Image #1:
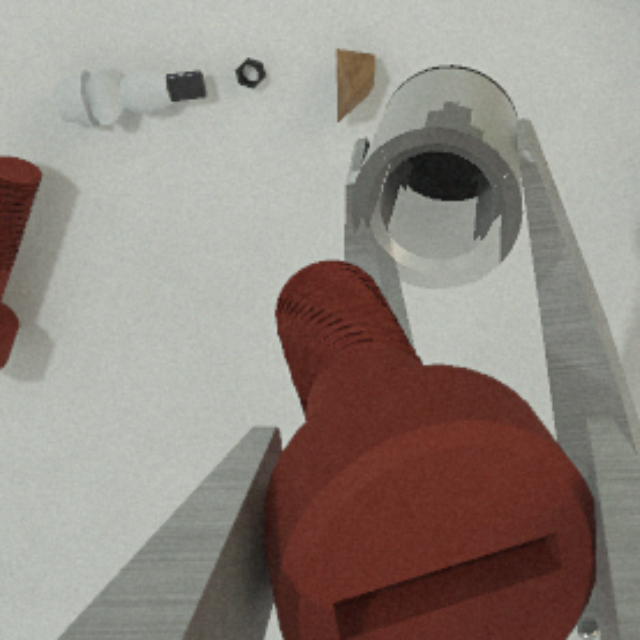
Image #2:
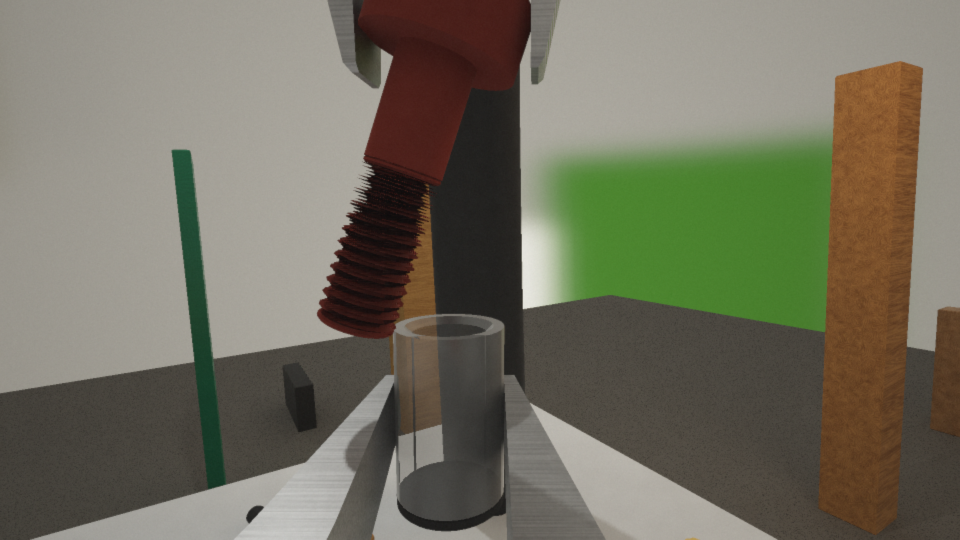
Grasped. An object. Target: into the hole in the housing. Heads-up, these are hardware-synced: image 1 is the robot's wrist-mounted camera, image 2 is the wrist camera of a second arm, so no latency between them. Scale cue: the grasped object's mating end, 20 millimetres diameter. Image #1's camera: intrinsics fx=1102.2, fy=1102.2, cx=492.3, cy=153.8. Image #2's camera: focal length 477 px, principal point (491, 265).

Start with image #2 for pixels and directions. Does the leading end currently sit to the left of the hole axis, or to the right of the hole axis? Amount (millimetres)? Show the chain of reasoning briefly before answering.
Leading end at (355, 324), hole at (449, 325)
Gap along the axis ≈ 3.9 mm
Pushed straight in, it lands at (355, 339)
Its miss has a component of 93.1 px left
Scale that way ≈ 3.81 px/mm
Offset = 93.1 / 3.81 = 24.4 mm
Final answer: Left, 24.4 mm
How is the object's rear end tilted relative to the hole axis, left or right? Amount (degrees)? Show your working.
Leading end at (355, 324)
50 mm back along its center line: (415, 130)
If it were straight, that would be at (349, 119)
The difference has a component of 66.5 px right
At about 4.28 px/mm, that's 66.5 / 4.28 = 15.5 mm
Its rear end leans asin(15.5 / 50) = 18° that way, so its leading end points left
Final answer: Right, 18°
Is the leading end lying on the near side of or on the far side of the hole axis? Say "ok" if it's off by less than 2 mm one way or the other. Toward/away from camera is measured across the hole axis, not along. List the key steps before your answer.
Image #2: leading end at (355, 324), hole at (449, 325)
Image #1: leading end at (328, 308), hole at (436, 210)
Let g be the gap along the axis, d the offset away from image #2's camera, and s the offset to the right in image #2
s ≈ -24.4 mm
In image #2 it looks 0.8 mm out along the axis: 0.97 g + 0.23 d + 0.02 s = 0.8
In image #1 it looks 21.2 mm out along the axis: 0.34 g - 0.83 d - 0.45 s = 21.2
Solving: g = 3.9 mm, d = -10.7 mm
Final answer: Near side
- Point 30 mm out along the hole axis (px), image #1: (425, 275)
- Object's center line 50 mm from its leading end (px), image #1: (385, 438)
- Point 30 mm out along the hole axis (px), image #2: (448, 218)
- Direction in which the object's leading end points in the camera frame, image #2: [-0.31, 0.94, 0.10]
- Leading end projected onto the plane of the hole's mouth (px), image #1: (331, 300)
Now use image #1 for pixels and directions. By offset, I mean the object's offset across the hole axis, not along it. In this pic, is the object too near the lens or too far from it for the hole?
Too far
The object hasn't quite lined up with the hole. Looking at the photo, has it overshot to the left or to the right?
It has overshot to the left.
